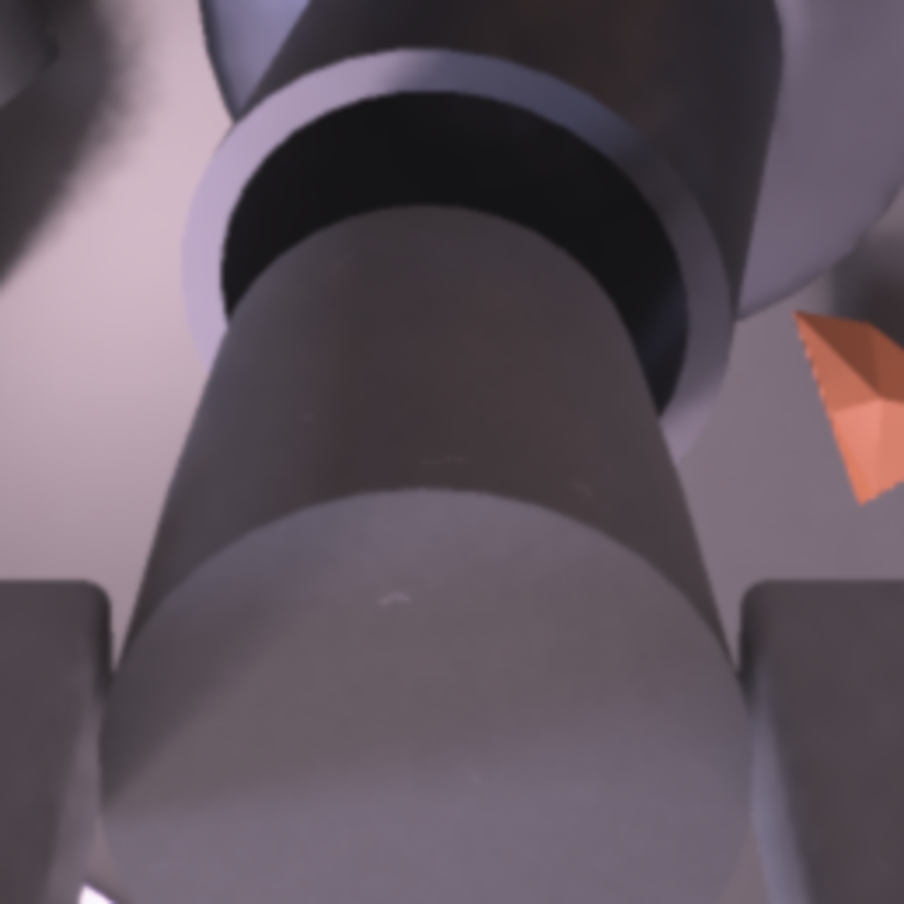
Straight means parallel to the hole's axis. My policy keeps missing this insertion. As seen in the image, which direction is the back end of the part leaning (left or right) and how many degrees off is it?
Right, 9 degrees

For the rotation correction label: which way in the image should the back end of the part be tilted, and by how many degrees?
Left, 9°

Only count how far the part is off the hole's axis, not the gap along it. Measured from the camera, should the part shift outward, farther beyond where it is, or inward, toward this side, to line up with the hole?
Inward

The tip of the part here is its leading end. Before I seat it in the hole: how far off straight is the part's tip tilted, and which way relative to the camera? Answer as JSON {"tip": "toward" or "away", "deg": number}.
{"tip": "away", "deg": 9}

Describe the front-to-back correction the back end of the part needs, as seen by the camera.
Leaning away from the camera
